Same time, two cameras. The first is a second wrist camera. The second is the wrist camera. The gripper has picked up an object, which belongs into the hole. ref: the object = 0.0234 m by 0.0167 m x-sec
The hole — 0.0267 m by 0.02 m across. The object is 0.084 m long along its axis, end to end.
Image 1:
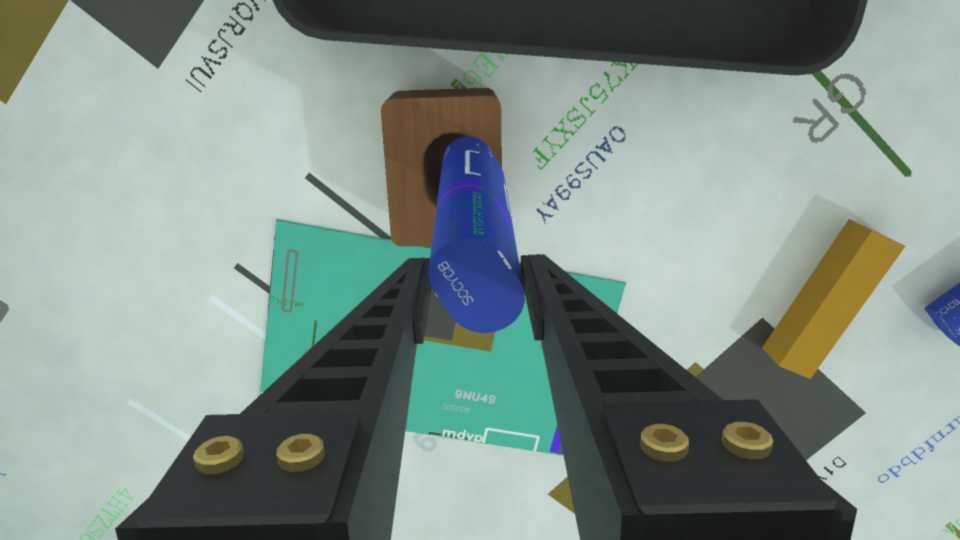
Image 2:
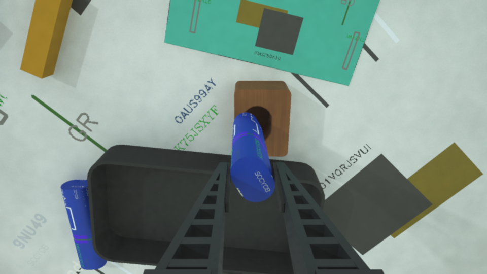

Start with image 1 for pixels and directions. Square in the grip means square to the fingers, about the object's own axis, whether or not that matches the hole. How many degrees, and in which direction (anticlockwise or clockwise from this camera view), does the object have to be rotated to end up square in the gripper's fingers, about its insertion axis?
29.9°, clockwise
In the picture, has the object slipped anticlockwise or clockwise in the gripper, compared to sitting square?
anticlockwise
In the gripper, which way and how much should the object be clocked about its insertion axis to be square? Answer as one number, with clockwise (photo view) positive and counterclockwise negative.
29.9°
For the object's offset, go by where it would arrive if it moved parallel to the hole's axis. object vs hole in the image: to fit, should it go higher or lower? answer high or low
low
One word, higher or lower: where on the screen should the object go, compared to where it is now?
lower
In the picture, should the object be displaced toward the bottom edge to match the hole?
Yes
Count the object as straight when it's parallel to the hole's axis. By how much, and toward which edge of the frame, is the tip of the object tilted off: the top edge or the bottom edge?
4.5° toward the top edge
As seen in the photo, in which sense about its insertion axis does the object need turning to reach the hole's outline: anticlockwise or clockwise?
clockwise
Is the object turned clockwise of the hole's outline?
No.
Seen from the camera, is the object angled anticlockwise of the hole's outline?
Yes
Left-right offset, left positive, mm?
-6.5 mm
